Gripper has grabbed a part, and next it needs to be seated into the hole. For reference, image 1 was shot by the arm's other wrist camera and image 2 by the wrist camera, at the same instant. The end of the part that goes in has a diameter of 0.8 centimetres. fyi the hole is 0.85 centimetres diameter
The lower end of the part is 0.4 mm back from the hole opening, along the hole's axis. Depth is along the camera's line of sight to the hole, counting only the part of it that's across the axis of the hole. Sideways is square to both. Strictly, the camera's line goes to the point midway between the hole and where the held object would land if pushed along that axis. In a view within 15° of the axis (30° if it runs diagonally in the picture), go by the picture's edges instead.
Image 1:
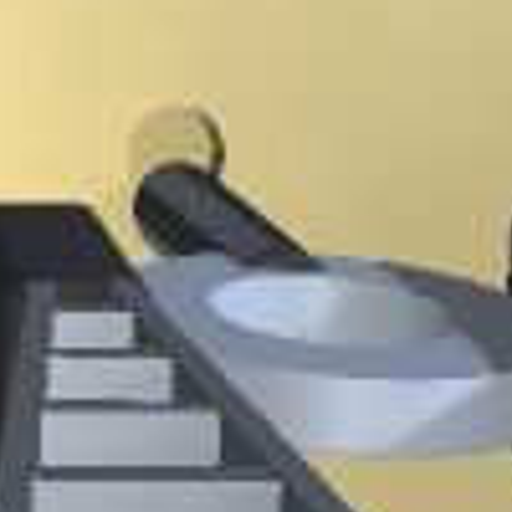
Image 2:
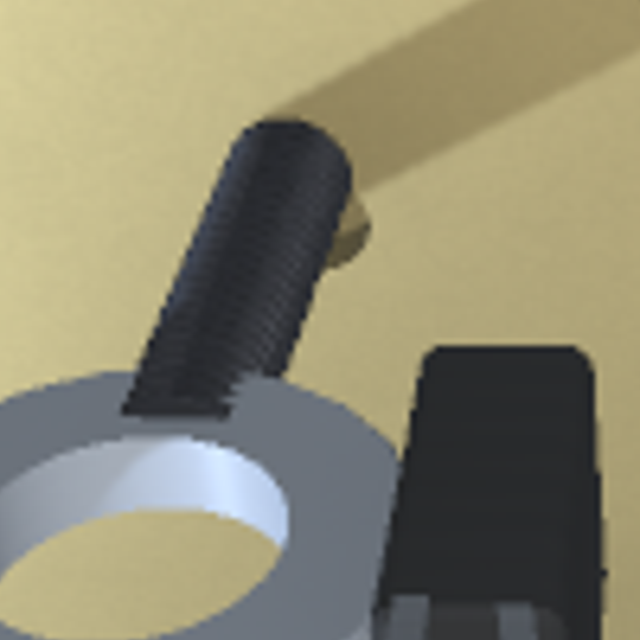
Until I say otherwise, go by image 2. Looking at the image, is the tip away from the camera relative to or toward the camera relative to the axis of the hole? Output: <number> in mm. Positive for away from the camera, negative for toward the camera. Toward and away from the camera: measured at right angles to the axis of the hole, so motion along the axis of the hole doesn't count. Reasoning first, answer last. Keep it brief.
Image 2: tip at [291, 168], hole at [303, 219]
Image 1: tip at [177, 206], hole at [175, 155]
Let g be the gap along the axis, d the offset away from image 2's camera, and s the offset to the right in image 2
s ≈ -1.7 mm
In image 2 it looks -2.7 mm out along the axis: 0.64 g + 0.77 d + 0.01 s = -2.7
In image 1 it looks 3.7 mm across the axis (down is positive): -1.0 d + 0.08 s = 3.7
Solving: g = 0.4 mm, d = -3.8 mm
=> -3.8
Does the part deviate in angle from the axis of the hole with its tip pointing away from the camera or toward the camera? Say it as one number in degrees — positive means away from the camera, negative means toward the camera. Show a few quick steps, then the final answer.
Tip at [291, 168]
30 mm back along its center line: [173, 470]
If it were straight, that would be at [179, 501]
The difference has a component of 27.4 px toward the camera
At about 12.97 px/mm, that's 27.4 / 12.97 = 2.1 mm
Its rear end leans asin(2.1 / 30) = 4° that way, so its tip points away from the camera
=> +4
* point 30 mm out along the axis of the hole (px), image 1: [290, 215]
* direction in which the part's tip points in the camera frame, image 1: [-0.13, -0.07, 0.99]
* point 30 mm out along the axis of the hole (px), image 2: [195, 552]
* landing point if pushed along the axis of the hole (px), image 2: [293, 165]
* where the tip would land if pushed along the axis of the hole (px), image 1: [175, 205]
